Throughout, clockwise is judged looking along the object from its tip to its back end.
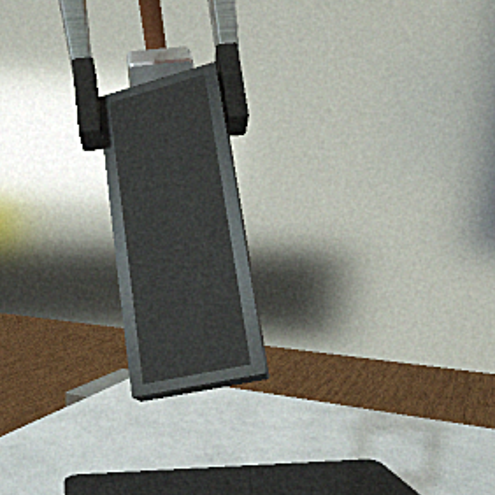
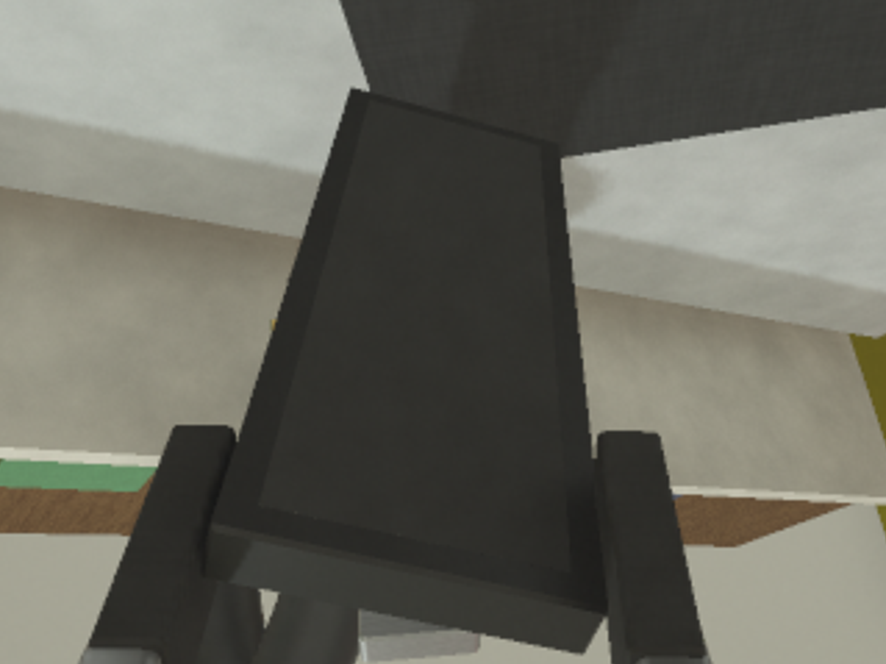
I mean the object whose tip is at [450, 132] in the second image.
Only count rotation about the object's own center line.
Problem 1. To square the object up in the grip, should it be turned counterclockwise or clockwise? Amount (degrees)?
15.7° clockwise
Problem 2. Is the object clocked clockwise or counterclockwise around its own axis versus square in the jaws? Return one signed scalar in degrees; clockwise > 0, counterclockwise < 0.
-15.7
